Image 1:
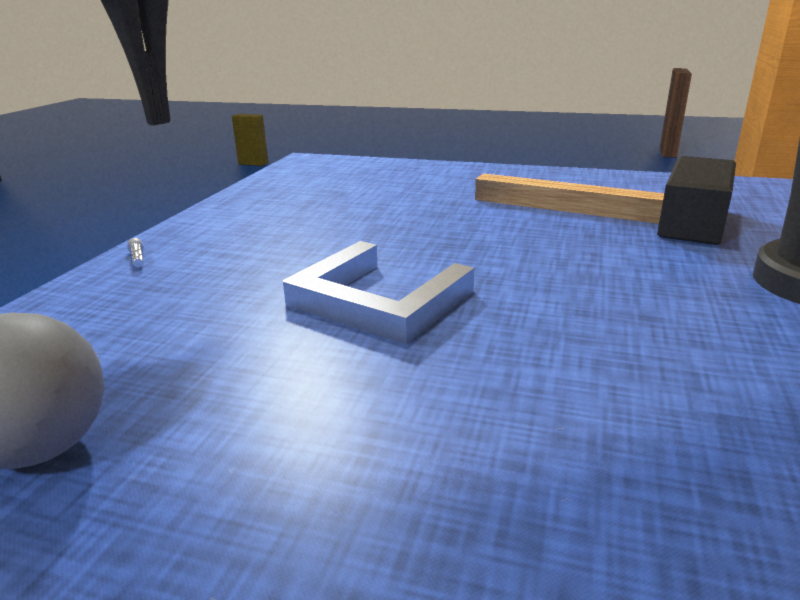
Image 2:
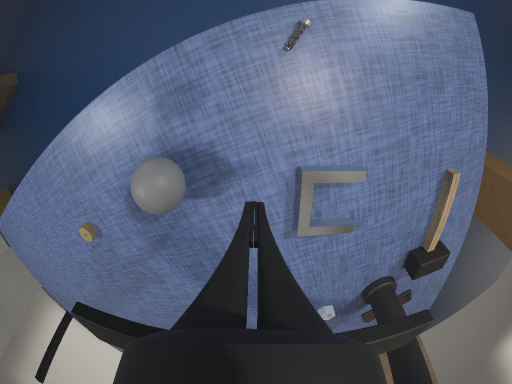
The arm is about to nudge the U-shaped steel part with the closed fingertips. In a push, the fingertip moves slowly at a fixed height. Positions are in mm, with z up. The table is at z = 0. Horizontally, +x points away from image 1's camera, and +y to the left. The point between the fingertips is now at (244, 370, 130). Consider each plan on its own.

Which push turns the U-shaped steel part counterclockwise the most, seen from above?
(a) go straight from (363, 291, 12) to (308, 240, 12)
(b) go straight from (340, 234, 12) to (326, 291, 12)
(b)

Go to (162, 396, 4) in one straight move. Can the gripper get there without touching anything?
No

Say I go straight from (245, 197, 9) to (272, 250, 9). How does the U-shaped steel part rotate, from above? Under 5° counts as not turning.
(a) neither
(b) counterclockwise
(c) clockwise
a

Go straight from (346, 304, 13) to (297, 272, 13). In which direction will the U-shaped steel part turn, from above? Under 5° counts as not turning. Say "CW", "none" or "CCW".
none

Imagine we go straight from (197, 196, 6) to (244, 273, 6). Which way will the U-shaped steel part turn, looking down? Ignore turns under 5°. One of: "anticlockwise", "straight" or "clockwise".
clockwise

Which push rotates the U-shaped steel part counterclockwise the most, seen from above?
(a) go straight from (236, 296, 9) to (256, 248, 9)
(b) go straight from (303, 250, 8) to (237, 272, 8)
(a)
